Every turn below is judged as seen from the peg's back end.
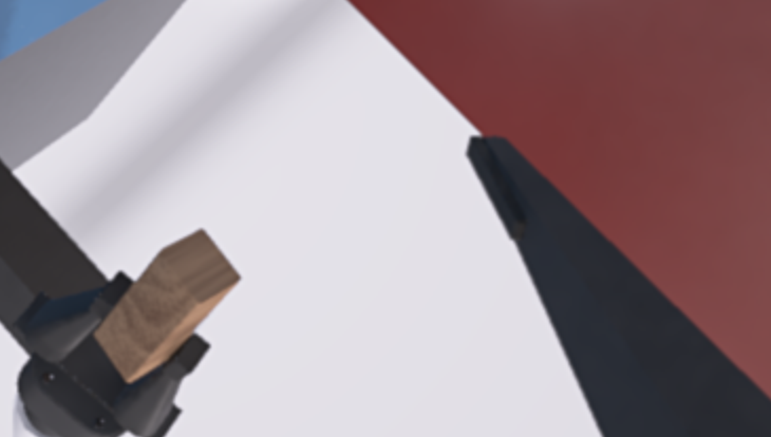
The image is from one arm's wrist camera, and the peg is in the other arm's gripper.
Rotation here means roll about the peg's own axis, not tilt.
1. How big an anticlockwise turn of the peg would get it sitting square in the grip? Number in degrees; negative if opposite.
-19
